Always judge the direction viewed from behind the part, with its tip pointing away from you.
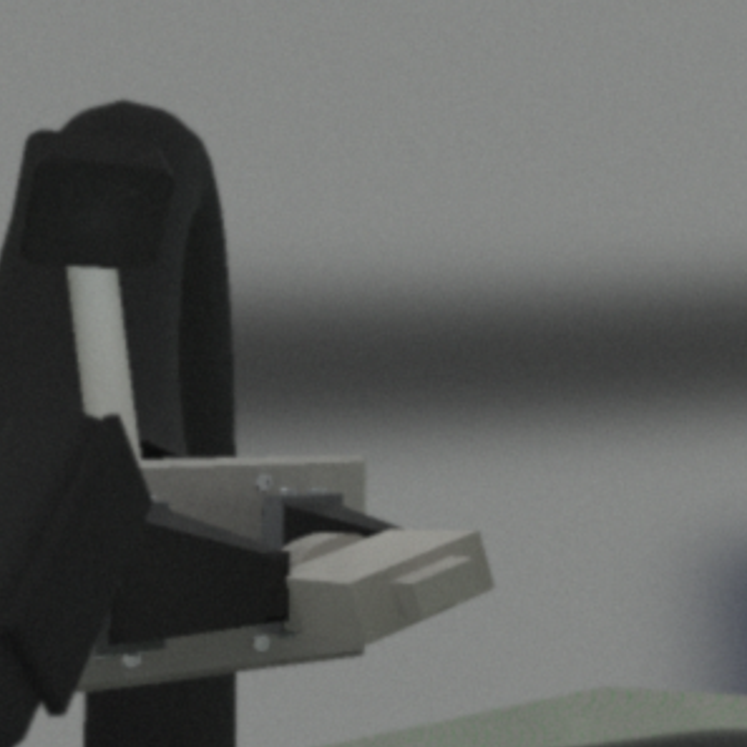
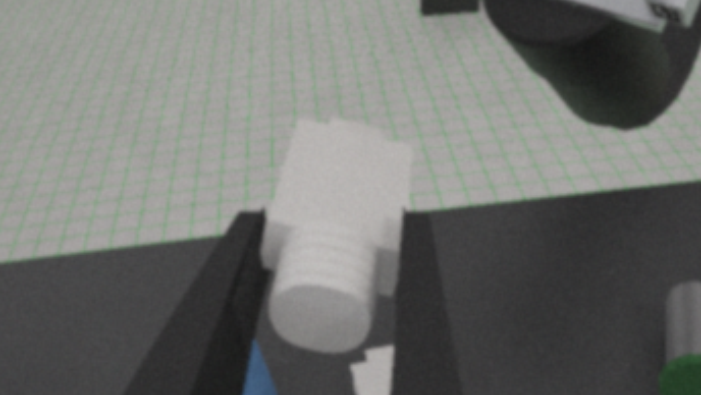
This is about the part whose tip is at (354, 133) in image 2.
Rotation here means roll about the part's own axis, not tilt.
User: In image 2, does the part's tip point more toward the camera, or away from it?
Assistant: away

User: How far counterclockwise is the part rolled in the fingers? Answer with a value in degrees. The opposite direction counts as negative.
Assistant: -16.6
